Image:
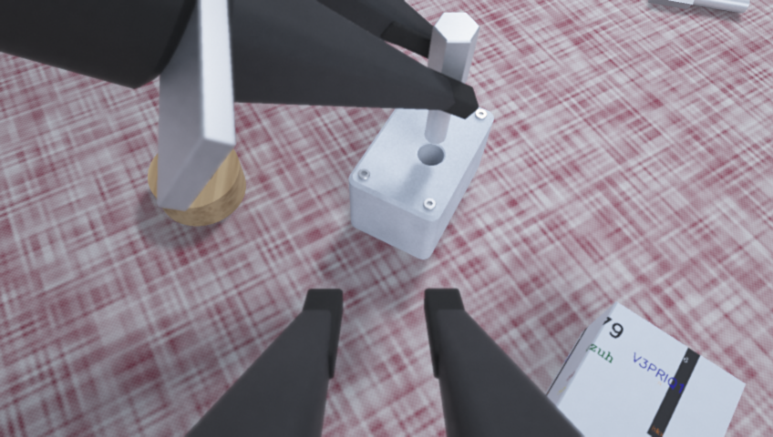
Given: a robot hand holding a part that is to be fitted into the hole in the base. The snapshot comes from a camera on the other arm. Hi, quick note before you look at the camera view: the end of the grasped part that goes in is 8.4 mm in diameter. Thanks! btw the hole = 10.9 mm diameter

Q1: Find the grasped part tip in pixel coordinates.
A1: (435, 135)
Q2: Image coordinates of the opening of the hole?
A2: (430, 153)
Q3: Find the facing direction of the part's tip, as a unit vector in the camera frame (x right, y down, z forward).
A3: [-0.04, 0.46, 0.89]
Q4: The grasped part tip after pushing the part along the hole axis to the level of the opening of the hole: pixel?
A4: (432, 153)
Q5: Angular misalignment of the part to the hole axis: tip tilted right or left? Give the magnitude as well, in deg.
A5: Left, 1°
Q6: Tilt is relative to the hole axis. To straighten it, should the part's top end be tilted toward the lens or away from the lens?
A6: Away from the lens, 2 degrees.
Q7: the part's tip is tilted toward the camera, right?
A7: no
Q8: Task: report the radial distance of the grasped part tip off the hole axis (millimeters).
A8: 0.5 mm
